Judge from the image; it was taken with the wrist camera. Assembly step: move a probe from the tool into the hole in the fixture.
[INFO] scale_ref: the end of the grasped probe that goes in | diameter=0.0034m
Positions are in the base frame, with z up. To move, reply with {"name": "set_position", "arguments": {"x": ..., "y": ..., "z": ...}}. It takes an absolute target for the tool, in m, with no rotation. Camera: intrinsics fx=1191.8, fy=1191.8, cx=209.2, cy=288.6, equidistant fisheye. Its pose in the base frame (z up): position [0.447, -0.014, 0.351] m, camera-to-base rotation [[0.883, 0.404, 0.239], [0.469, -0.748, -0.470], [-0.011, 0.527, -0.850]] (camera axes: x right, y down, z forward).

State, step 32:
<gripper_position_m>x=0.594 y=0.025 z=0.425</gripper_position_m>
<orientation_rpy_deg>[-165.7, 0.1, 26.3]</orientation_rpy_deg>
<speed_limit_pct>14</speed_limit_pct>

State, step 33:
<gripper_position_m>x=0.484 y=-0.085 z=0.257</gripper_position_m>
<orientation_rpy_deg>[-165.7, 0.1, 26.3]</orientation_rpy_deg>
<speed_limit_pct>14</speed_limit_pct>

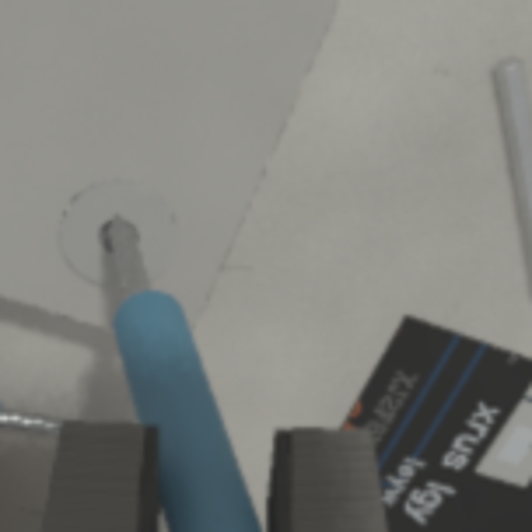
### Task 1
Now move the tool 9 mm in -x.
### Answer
{"name": "set_position", "arguments": {"x": 0.475, "y": -0.085, "z": 0.257}}
